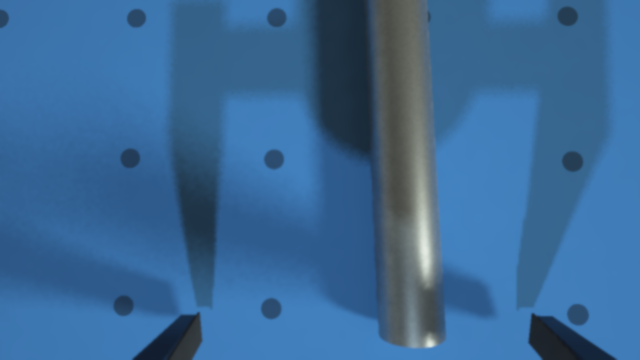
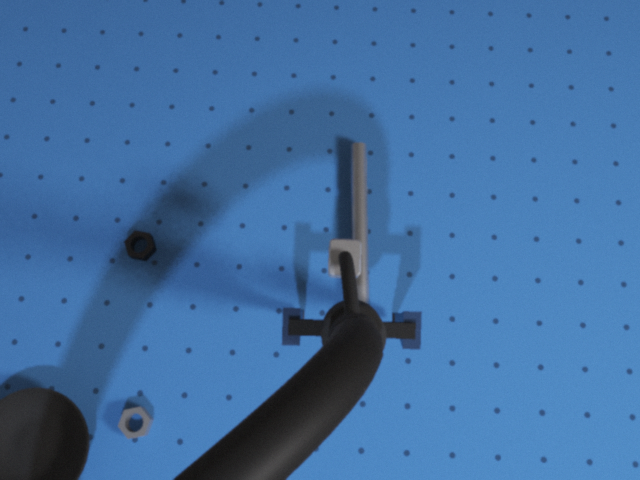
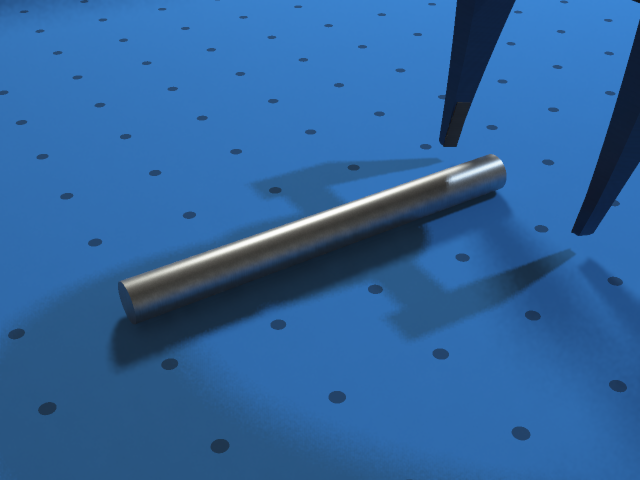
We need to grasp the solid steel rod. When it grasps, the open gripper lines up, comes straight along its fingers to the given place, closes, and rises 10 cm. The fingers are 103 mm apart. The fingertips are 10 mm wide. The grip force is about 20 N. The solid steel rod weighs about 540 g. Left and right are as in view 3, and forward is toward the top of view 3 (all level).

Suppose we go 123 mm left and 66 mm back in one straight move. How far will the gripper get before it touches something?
All the way
